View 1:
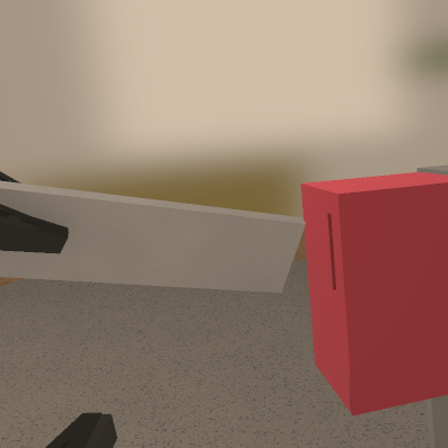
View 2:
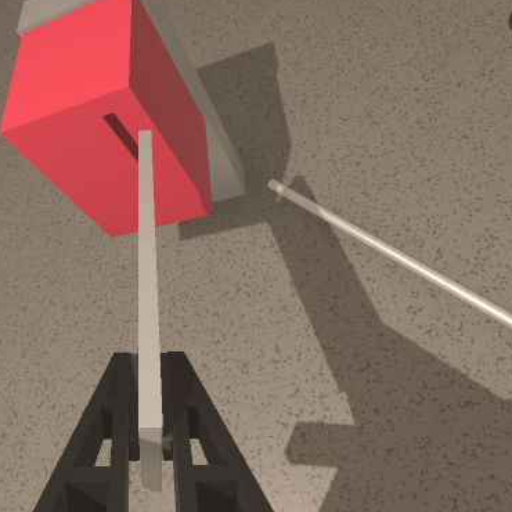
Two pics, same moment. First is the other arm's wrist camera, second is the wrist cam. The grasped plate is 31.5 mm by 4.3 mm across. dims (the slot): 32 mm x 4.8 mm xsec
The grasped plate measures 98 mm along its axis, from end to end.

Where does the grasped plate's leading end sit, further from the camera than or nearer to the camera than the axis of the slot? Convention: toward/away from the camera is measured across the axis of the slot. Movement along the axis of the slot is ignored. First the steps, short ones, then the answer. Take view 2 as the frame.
View 2: tip at (145, 168), slot at (128, 141)
View 1: tip at (292, 256), slot at (332, 253)
Let g be the gap along the axis, d the offset away from view 2's camera, and s the offset to the right in view 2
s ≈ 6.6 mm
In view 2 it looks 9.3 mm out along the axis: 0.75 g + 0.66 d - 0.02 s = 9.3
In view 1 it looks -0.8 mm across the axis (down is positive): 0.77 d + 0.64 s = -0.8
Solving: g = 18.3 mm, d = -6.5 mm
So: Nearer
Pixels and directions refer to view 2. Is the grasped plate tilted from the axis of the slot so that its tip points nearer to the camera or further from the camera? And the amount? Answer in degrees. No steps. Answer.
16° further
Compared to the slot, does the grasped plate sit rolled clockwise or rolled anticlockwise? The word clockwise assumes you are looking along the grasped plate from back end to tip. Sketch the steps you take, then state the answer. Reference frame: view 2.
Across its tip, its midline runs from (139, 168) to (151, 168)
Matched to the slot, that would run from (139, 170) to (150, 166)
So it's rolled about 24° clockwise
So: Clockwise
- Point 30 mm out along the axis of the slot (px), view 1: (257, 263)
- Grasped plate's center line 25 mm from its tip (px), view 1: (226, 250)
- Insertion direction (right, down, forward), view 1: [0.95, -0.12, 0.29]
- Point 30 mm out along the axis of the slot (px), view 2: (126, 205)
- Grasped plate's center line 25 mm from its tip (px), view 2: (146, 215)
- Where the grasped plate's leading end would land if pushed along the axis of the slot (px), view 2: (145, 129)
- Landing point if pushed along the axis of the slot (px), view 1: (338, 250)
